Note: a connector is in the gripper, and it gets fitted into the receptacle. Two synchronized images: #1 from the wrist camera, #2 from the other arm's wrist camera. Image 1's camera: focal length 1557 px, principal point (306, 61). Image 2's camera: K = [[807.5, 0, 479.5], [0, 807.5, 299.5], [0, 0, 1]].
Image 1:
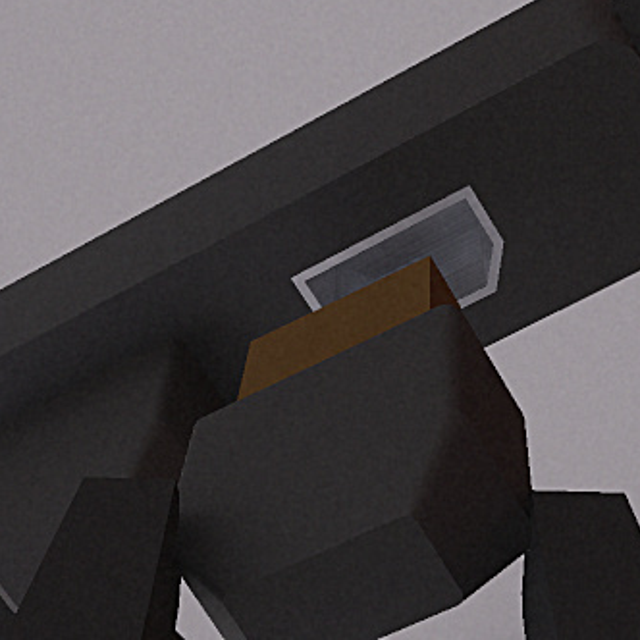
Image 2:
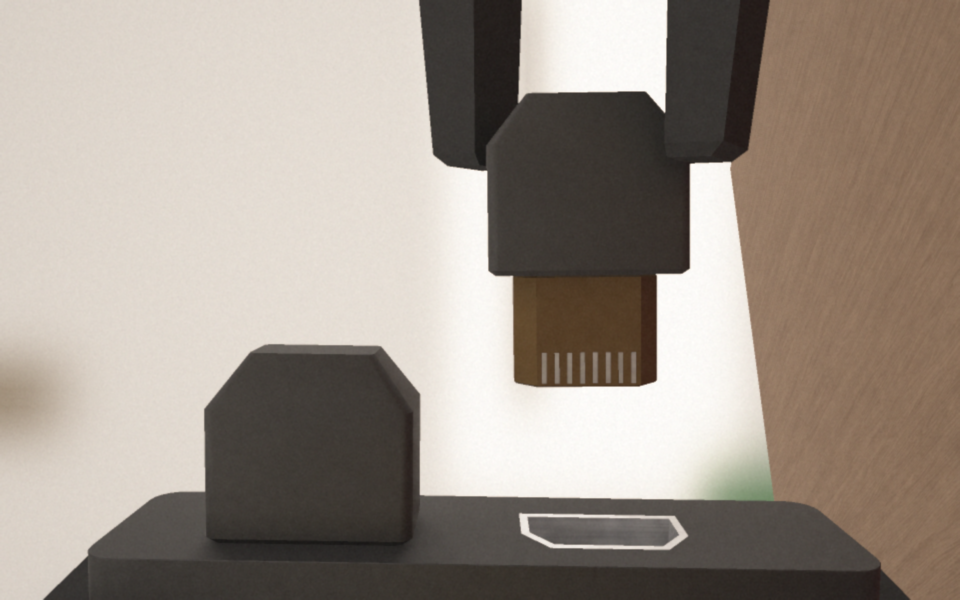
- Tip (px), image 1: (365, 339)
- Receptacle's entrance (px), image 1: (407, 277)
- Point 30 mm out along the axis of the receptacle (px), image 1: (416, 461)
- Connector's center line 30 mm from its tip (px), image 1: (345, 564)
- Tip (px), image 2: (585, 381)
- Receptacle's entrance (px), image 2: (603, 531)
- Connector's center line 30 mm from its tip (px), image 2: (583, 128)
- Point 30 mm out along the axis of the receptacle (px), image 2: (610, 272)
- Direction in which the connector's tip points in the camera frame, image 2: [0.01, 1.00, 0.05]
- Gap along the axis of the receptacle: 16.6 mm
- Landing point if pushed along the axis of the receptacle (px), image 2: (581, 517)
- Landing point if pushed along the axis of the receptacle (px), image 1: (365, 249)

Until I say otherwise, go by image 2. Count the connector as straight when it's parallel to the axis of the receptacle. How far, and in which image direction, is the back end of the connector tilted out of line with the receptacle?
2° to the left

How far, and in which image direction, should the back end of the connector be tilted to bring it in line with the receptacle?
2° to the right

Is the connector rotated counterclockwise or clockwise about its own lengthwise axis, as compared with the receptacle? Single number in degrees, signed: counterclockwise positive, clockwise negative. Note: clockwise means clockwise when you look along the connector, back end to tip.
-1

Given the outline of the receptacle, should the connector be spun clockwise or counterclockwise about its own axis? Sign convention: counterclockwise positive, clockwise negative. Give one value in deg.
1

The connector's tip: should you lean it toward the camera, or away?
away

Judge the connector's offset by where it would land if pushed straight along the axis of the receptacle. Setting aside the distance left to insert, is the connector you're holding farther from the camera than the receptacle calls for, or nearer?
Farther

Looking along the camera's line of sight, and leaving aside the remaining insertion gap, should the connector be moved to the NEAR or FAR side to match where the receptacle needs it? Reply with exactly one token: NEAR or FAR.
NEAR
